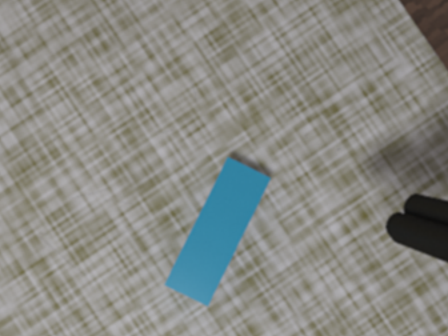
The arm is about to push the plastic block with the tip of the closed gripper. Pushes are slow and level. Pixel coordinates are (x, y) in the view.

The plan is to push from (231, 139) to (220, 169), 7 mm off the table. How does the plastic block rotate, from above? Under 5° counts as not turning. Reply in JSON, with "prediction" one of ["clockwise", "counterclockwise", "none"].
{"prediction": "none"}
